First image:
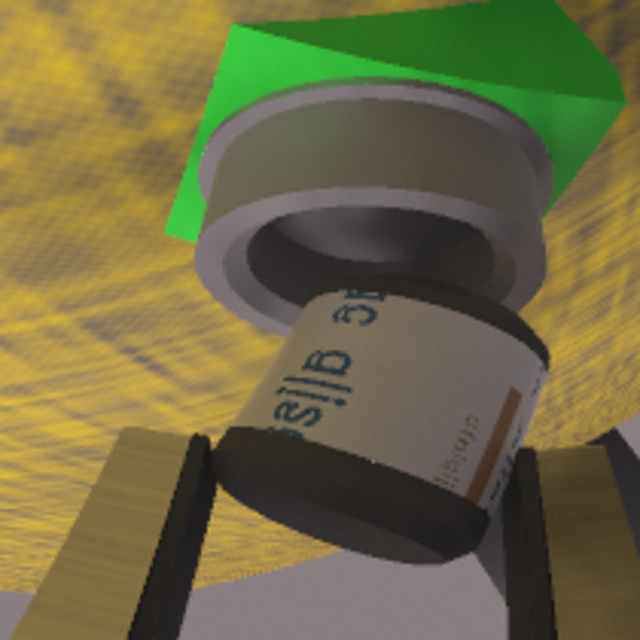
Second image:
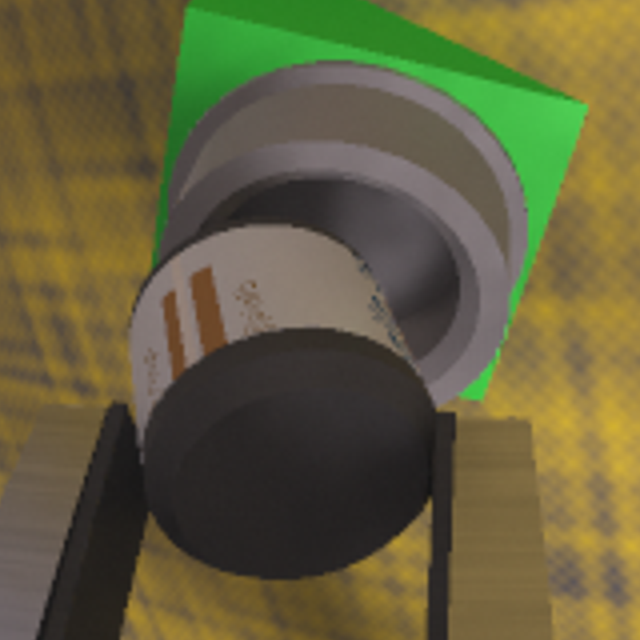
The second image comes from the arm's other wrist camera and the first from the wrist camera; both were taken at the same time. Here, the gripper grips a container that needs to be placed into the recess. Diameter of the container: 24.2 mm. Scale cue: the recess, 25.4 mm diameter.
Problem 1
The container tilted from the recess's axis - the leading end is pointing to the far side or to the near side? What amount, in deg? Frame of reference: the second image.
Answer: 9° to the far side
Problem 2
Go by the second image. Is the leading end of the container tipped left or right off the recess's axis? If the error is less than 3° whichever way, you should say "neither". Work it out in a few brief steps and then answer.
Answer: Leading end at (254, 318)
20 mm back along its center line: (291, 452)
If it were straight, that would be at (210, 468)
The difference has a component of 75.1 px right
At about 12.43 px/mm, that's 75.1 / 12.43 = 6.0 mm
Its rear end leans asin(6.0 / 20) = 17° that way, so its leading end points left
Answer: Left
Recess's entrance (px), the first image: (369, 282)
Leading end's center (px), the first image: (435, 323)
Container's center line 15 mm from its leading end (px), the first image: (375, 444)
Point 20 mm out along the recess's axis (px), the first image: (355, 449)
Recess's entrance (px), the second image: (330, 298)
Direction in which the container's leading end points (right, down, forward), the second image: [-0.30, -0.37, 0.88]
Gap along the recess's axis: 4.7 mm
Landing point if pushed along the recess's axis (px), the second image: (263, 289)
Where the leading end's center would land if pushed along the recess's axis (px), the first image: (435, 287)
